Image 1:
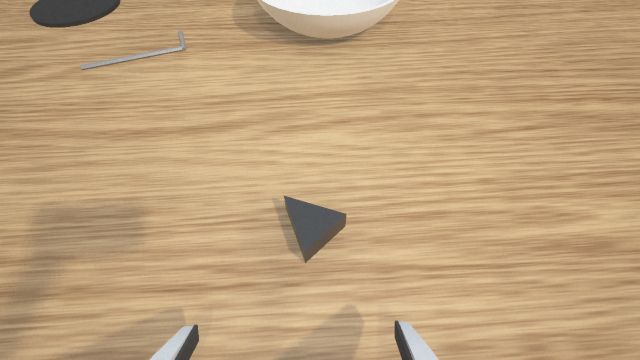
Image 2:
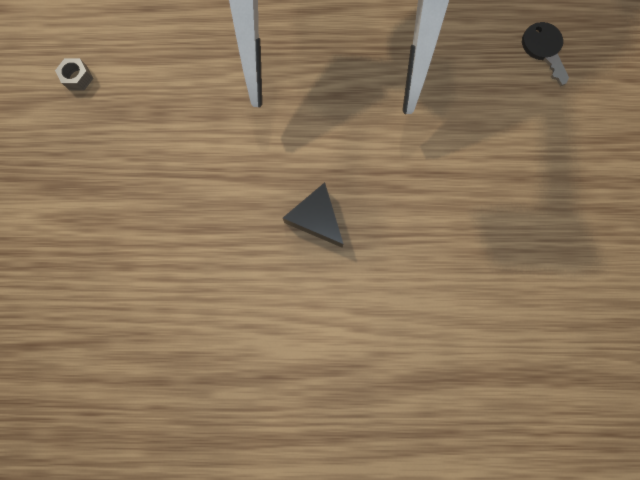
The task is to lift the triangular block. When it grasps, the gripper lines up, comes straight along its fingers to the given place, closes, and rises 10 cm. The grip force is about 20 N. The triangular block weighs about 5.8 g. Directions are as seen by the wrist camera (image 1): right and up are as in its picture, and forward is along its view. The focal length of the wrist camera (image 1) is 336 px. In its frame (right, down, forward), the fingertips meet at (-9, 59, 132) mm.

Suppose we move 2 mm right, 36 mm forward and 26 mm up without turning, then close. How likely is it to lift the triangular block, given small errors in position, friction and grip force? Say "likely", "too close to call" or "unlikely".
unlikely

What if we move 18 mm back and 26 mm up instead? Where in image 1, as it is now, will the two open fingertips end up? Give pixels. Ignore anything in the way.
(179, 280) and (406, 276)

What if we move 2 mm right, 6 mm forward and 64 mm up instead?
(209, 169) and (395, 166)

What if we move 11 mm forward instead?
(208, 320) and (388, 316)
